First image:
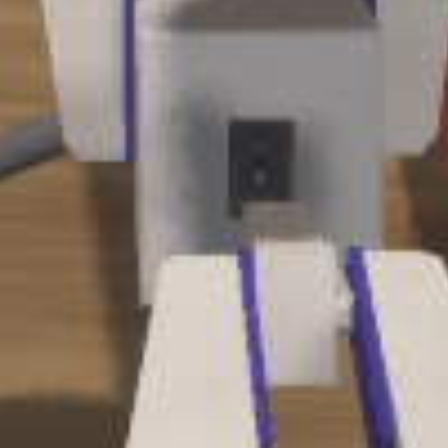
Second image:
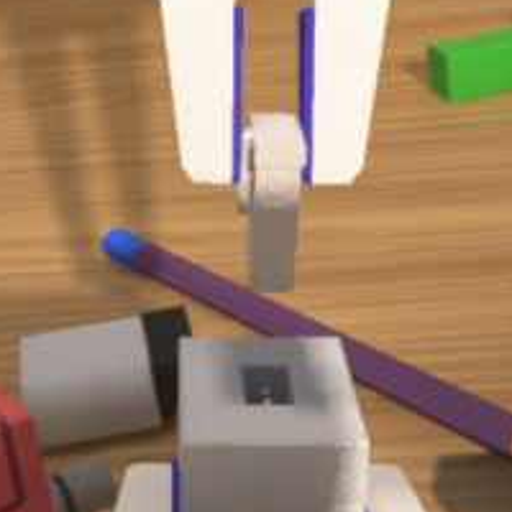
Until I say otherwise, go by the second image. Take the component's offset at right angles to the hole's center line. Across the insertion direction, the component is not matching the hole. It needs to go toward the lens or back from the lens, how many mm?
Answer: Toward the lens, 3 mm.
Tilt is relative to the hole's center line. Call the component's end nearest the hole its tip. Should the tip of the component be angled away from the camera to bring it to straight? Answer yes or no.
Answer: no
